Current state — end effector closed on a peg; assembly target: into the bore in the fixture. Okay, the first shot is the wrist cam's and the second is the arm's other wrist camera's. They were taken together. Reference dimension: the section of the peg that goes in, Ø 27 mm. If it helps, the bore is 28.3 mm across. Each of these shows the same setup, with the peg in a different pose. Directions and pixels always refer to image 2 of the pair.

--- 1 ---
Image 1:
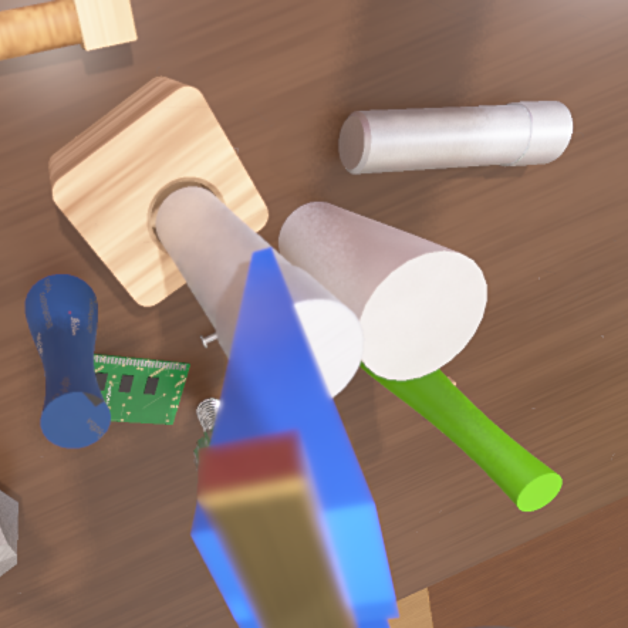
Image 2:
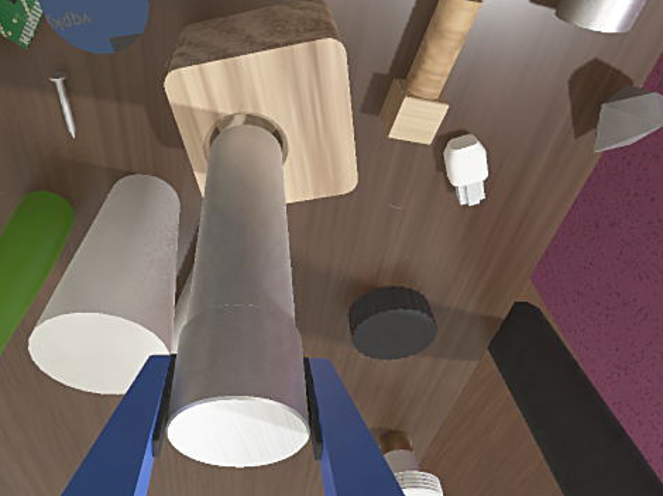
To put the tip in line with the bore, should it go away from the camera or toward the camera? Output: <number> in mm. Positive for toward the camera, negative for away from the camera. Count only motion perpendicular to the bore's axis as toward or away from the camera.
0.0
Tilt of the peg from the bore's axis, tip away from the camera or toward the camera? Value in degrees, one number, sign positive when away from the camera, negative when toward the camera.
0.0
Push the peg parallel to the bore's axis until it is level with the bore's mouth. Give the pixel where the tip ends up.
[245, 150]
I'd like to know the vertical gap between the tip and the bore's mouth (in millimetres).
2.5

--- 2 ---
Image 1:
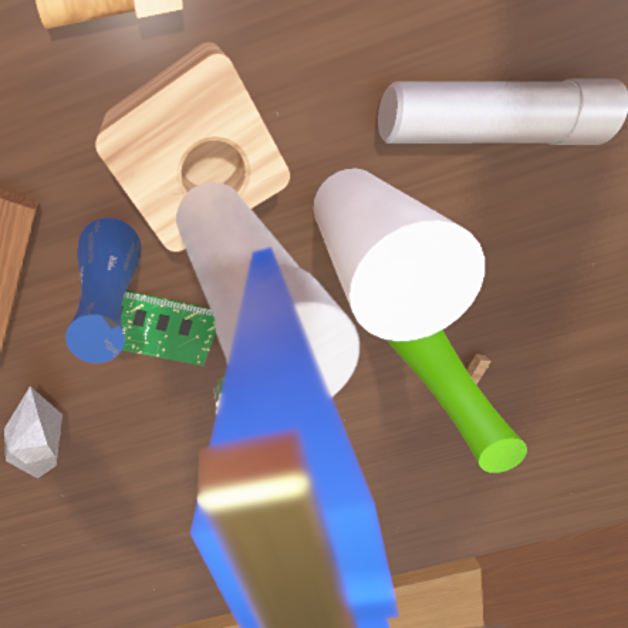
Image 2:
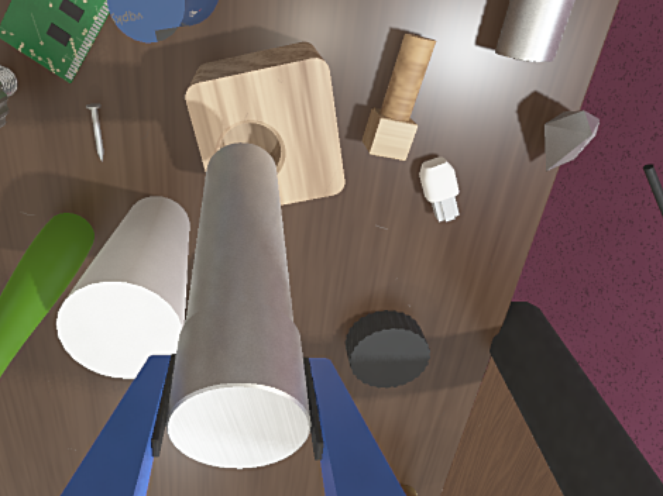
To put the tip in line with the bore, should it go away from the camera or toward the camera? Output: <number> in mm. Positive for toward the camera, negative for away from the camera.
-6.0
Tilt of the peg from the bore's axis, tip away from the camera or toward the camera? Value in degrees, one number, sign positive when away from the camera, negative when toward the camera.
-6.5
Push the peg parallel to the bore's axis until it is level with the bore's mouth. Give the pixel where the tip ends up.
[243, 141]
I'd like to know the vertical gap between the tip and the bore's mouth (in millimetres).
35.3

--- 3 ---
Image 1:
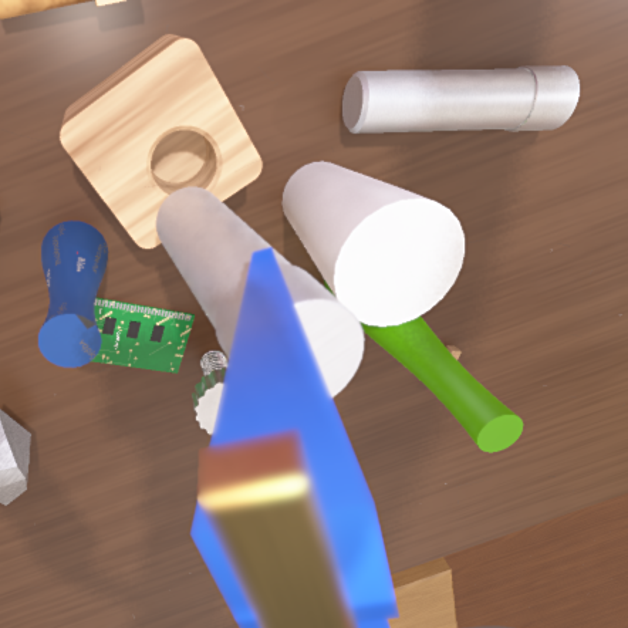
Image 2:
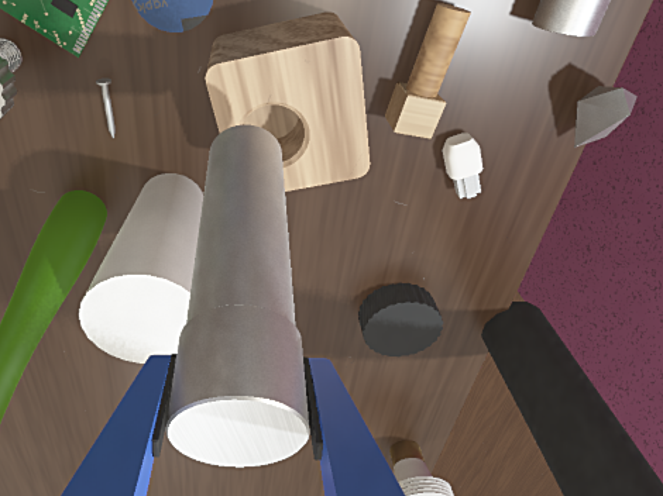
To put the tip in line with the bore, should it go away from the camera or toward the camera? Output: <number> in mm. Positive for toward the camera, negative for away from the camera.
-8.0
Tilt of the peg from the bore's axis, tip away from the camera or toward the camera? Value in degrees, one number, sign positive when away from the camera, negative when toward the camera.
-5.5
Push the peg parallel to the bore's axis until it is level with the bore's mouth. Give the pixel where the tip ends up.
[245, 121]
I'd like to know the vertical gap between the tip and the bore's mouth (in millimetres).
30.2

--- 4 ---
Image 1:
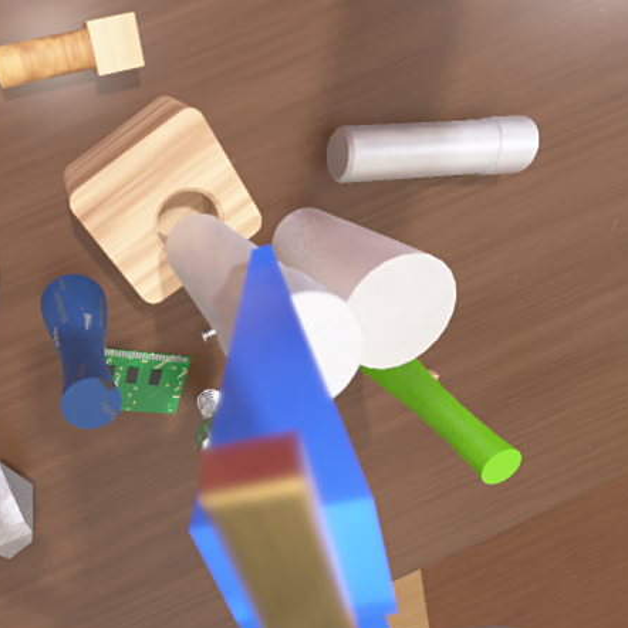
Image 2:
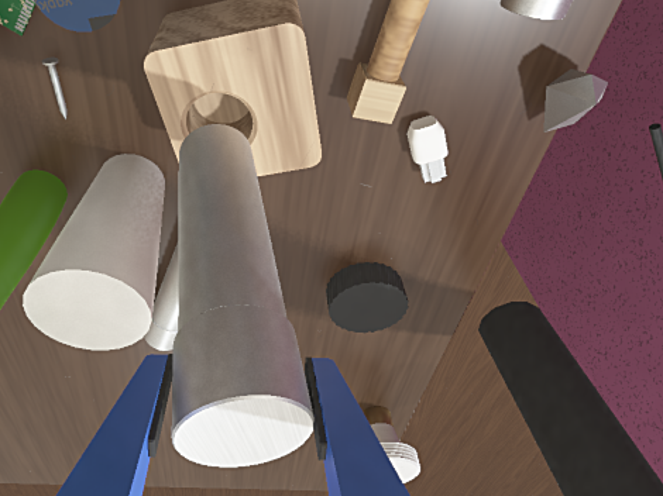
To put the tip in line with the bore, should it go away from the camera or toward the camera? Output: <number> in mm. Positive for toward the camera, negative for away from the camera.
-3.3
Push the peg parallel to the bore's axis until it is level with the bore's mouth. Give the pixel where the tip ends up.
[219, 119]
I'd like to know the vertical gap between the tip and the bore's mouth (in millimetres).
26.1
